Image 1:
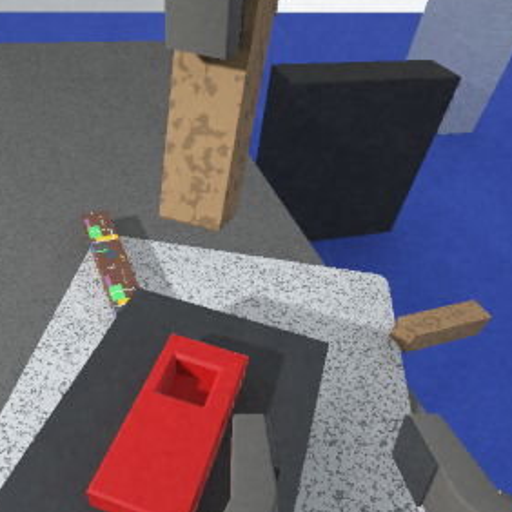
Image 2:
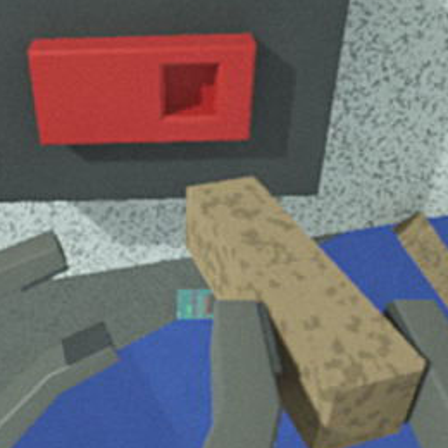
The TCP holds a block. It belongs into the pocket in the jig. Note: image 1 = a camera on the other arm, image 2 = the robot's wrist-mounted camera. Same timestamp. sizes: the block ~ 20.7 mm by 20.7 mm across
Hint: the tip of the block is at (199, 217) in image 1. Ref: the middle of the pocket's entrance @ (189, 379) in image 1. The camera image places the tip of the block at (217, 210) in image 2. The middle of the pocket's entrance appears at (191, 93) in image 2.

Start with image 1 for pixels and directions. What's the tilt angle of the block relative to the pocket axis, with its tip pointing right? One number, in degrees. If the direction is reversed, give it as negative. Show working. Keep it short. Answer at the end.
Tip at (199, 217)
30 mm back along its center line: (212, 119)
If it were straight, that would be at (204, 126)
The difference has a component of 8.0 px right
At about 3.39 px/mm, that's 8.0 / 3.39 = 2.4 mm
Its back end leans asin(2.4 / 30) = 5° that way, so its tip points left
Answer: -5

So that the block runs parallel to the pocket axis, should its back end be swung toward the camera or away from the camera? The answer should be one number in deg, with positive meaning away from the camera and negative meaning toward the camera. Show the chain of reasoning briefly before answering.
If it were straight, the block would be seen about 57° from end-on
It's seen about 73° from end-on
Its back end leans 73 - 57 = 16° away from the camera, so its tip points toward the camera
Answer: -16

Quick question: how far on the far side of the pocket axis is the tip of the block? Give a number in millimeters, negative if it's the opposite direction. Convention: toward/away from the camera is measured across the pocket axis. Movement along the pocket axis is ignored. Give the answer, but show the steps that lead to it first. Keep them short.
Image 1: tip at (199, 217), pocket at (189, 379)
Image 2: tip at (217, 210), pocket at (191, 93)
Let g be the gap along the axis, d the offset away from image 1's camera, and s the offset to the right in image 1
s ≈ -0.3 mm
In image 1 it looks 55.1 mm out along the axis: 0.58 g + 0.81 d = 55.1
In image 2 it looks 1.8 mm across the axis (right is positive): 0.99 d + 0.13 s = 1.8
Solving: g = 92.4 mm, d = 1.9 mm
Answer: 1.9

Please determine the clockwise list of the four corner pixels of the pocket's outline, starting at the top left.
(176, 355), (218, 369), (203, 405), (158, 390)

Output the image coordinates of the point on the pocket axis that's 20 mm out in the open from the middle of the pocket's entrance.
(191, 354)

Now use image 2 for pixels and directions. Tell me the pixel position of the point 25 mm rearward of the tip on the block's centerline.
(254, 259)

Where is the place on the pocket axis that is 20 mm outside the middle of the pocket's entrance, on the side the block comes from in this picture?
(194, 112)

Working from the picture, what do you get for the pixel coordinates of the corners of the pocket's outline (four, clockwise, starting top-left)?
(164, 68), (219, 66), (217, 117), (164, 118)

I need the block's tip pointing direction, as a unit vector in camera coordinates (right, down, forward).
[-0.29, -0.52, 0.81]

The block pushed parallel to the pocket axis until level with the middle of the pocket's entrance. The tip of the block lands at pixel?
(195, 91)

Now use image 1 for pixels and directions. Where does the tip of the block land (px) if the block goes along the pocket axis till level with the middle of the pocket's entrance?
(189, 376)
